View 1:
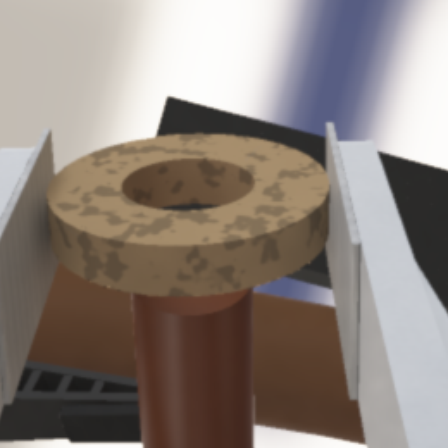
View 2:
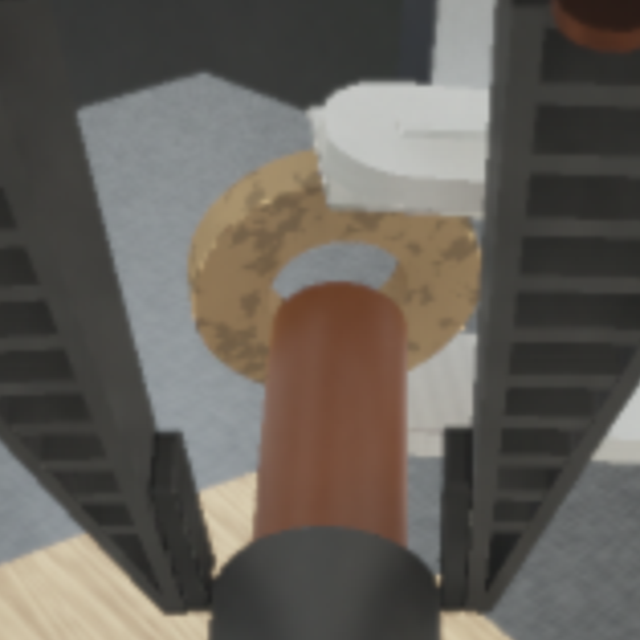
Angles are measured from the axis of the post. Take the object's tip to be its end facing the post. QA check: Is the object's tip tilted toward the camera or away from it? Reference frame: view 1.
The tip is tilted 10.3° toward the camera.
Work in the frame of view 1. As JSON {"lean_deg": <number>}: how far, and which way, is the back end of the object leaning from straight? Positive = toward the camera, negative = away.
{"lean_deg": -10.3}
